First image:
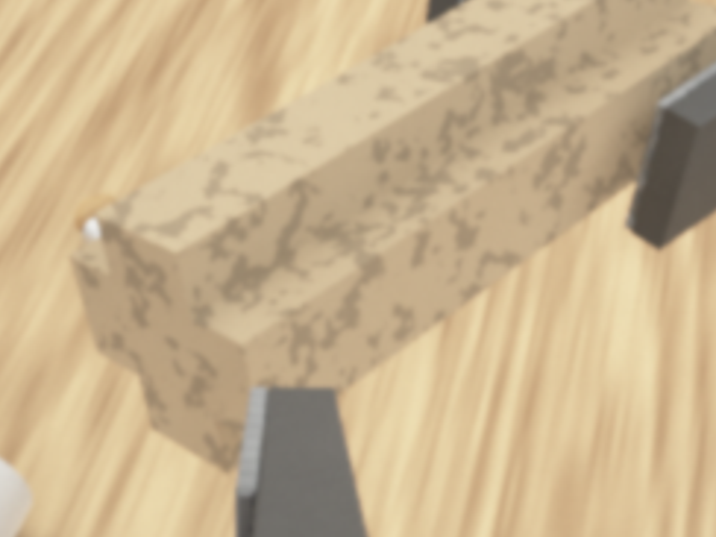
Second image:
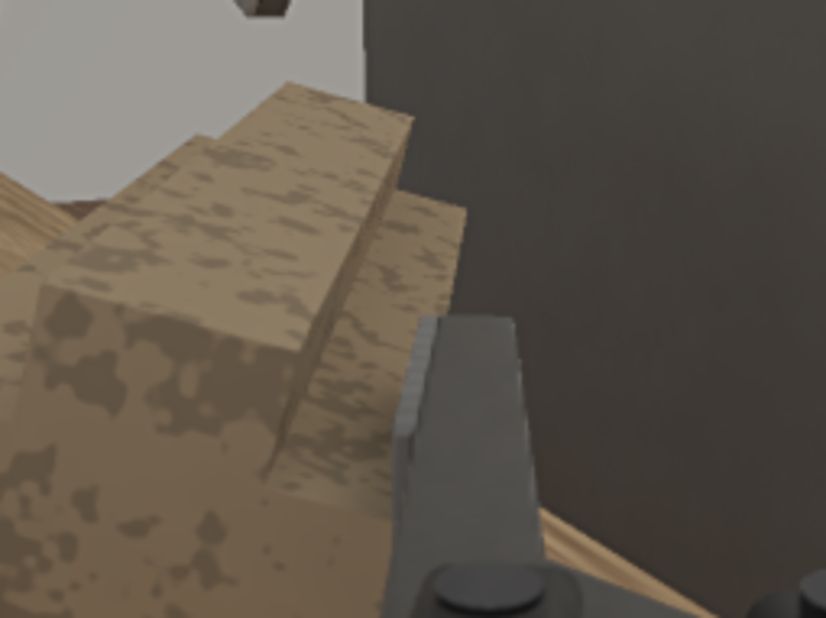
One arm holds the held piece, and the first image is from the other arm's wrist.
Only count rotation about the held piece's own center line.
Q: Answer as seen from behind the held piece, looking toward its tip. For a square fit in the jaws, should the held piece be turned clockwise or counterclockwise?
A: counterclockwise

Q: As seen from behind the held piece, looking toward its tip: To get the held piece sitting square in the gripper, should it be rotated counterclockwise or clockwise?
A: counterclockwise

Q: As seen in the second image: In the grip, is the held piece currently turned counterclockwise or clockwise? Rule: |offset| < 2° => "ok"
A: clockwise
